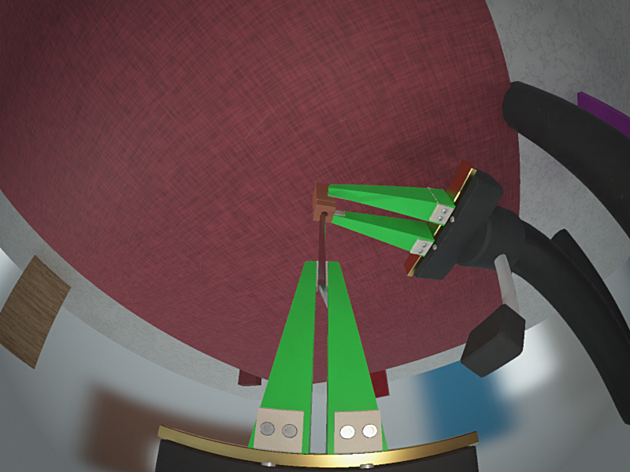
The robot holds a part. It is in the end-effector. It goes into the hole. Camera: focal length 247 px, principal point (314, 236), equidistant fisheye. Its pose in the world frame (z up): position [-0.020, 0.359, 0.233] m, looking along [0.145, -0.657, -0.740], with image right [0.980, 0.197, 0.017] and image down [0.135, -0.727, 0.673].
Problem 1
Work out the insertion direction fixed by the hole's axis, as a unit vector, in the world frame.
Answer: [0.00, -0.01, -1.00]

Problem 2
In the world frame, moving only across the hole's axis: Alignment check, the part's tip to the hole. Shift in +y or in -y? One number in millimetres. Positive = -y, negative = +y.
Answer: -1.1

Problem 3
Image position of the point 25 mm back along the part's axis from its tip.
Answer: (322, 237)

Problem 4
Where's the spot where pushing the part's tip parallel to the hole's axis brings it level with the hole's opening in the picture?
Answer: (322, 215)

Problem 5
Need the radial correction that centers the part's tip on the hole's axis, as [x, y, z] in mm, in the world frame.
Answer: [1.2, 1.1, 0.0]

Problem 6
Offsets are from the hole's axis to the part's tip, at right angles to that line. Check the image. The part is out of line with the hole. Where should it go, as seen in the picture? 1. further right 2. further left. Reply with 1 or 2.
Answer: 1

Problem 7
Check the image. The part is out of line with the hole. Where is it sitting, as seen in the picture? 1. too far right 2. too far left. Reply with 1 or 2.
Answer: 2

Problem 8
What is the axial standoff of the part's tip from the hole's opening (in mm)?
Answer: 0.7 mm

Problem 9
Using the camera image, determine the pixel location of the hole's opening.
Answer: (324, 214)

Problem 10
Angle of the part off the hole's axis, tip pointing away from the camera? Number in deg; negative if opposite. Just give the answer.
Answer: 1.1

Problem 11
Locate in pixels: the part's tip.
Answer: (322, 215)
